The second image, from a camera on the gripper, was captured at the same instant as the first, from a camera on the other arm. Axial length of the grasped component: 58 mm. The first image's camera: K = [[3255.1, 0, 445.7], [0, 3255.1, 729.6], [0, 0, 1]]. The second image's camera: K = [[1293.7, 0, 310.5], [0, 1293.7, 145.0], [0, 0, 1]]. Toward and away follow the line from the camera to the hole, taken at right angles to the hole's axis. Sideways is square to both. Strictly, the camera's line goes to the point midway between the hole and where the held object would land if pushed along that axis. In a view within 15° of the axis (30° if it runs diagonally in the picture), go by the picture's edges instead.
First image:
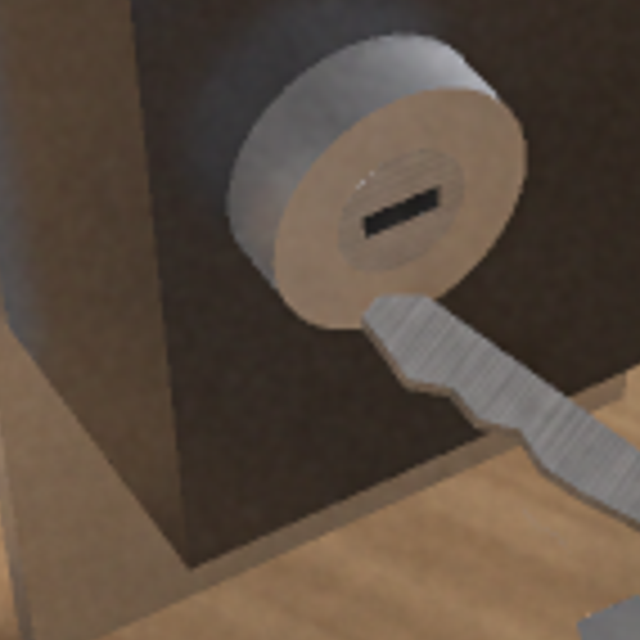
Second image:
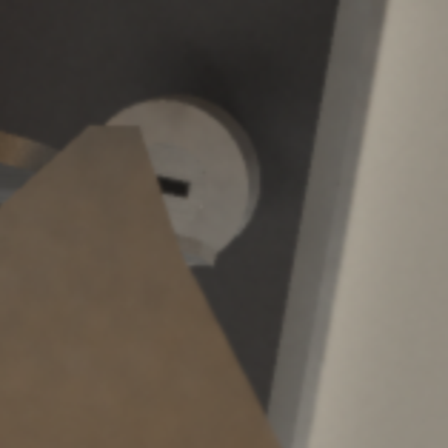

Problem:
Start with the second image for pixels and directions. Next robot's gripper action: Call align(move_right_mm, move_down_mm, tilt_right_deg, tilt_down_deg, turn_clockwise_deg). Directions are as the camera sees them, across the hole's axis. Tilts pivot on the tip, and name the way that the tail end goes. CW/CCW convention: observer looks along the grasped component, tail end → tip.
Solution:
align(-10.6, -7.7, 22, 24, 10)
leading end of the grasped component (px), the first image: (368, 310)
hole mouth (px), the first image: (401, 211)
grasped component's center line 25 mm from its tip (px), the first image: (607, 483)
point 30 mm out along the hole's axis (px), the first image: (583, 419)
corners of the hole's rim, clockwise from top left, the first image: (363, 216), (439, 184), (439, 206), (363, 239)
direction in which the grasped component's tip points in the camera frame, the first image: [-0.81, -0.59, 0.03]
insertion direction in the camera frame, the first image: [-0.52, -0.67, 0.53]
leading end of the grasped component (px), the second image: (208, 258)
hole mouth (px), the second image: (164, 185)
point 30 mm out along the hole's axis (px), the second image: (99, 224)
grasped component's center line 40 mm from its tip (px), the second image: (13, 180)
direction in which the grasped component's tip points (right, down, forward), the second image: [0.51, 0.30, 0.81]
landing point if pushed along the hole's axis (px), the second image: (232, 237)
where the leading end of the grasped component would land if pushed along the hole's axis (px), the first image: (284, 211)
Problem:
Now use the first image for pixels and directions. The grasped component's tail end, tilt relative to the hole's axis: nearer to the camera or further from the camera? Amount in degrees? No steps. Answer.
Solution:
further, 31 degrees
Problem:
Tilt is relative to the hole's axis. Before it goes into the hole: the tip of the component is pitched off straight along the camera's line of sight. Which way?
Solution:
Toward the lens
